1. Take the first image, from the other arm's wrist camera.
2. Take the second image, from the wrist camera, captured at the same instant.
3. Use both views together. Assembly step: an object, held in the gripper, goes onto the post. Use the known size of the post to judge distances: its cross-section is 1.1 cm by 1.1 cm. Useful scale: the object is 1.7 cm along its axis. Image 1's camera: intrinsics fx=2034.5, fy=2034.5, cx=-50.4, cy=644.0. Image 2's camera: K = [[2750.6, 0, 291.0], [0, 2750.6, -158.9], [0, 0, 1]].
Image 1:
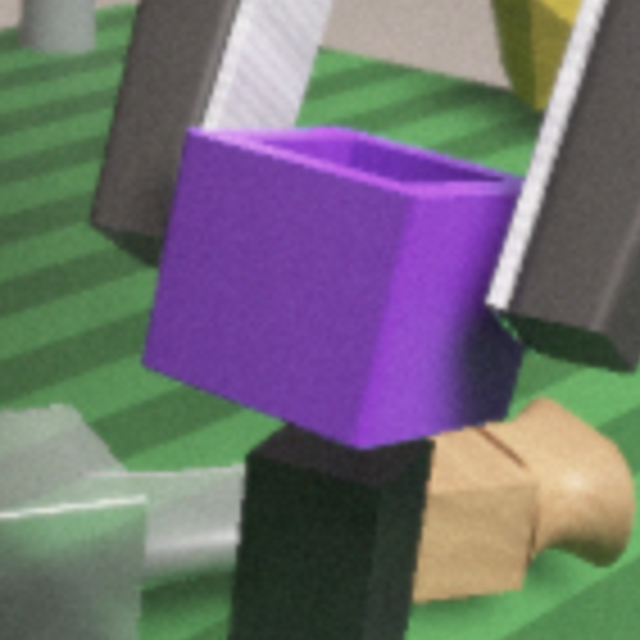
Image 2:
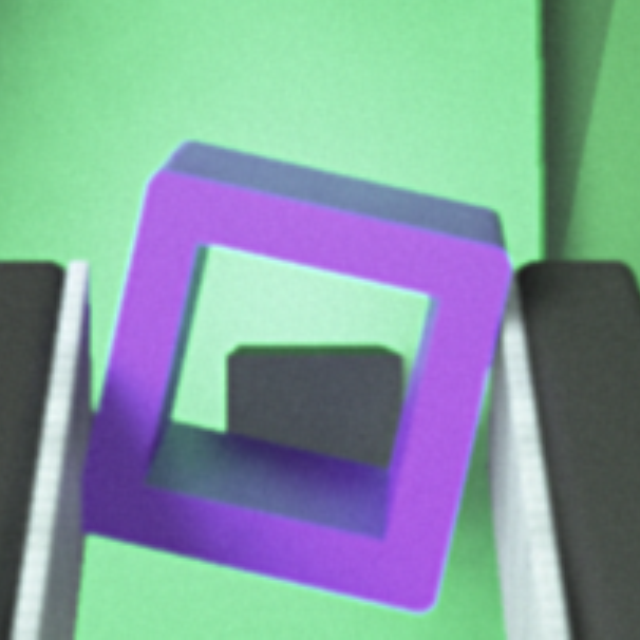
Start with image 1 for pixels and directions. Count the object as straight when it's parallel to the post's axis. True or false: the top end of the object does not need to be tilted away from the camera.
True

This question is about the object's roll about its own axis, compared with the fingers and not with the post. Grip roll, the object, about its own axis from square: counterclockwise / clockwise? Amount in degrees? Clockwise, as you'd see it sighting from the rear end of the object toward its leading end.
13° clockwise

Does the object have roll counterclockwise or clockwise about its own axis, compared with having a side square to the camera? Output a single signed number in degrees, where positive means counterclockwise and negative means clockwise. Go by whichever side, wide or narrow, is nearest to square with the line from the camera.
-32

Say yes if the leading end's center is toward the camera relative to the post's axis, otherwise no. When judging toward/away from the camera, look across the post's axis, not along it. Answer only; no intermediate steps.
yes

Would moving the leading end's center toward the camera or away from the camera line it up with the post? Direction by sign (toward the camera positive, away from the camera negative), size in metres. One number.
-0.0066

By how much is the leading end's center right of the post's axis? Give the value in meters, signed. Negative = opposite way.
-0.0018

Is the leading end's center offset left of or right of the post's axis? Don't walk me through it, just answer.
left

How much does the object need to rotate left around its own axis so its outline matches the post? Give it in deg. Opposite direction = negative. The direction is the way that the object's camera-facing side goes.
-13

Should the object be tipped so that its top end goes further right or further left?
left

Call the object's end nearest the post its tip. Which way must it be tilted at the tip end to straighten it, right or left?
right

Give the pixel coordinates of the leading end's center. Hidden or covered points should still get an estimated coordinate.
[323, 394]

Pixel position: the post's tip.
[342, 446]

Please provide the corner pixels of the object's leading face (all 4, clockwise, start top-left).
[134, 365], [294, 345], [511, 422], [359, 452]

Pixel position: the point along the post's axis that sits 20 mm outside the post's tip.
[374, 192]

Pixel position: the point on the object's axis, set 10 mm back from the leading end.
[355, 259]

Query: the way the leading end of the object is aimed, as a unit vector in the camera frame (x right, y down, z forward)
[-0.15, 0.91, 0.39]

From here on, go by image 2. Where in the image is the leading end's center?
[305, 335]

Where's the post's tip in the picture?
[315, 446]

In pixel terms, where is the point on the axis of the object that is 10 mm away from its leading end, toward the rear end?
[297, 367]

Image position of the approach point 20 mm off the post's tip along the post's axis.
[318, 466]

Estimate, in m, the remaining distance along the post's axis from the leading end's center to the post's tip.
0.0067 m

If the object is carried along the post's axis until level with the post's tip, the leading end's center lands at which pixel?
[304, 334]

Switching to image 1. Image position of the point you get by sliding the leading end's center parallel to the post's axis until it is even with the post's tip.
[313, 478]

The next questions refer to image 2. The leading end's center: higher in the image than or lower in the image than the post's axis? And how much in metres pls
0.0068 m higher

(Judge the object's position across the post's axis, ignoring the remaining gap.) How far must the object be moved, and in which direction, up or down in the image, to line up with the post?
6.8 mm down
